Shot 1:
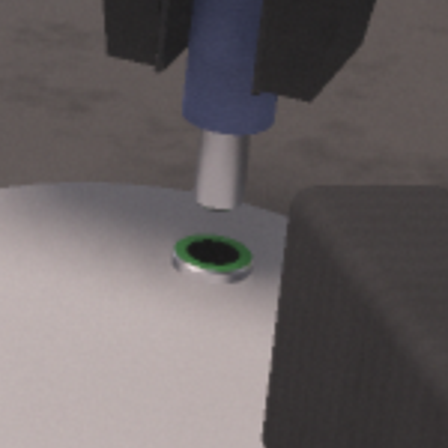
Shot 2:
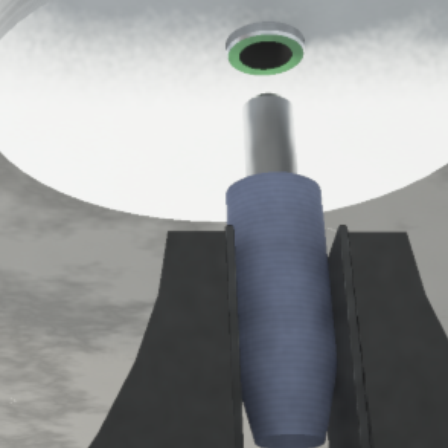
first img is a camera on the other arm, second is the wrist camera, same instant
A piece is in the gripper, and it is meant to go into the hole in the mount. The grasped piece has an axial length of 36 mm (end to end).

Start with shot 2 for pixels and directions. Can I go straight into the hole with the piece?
Yes. It's lined up and straight, so slide it straight in.
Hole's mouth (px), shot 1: [213, 252]
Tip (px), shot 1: [217, 204]
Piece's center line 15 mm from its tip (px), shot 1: [231, 82]
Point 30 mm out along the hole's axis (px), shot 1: [242, 8]
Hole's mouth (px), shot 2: [265, 55]
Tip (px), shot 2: [267, 101]
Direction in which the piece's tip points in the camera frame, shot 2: [0.01, -0.85, 0.53]
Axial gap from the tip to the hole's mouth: 6.1 mm
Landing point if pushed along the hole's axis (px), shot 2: [263, 54]
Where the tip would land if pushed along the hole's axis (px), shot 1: [211, 251]
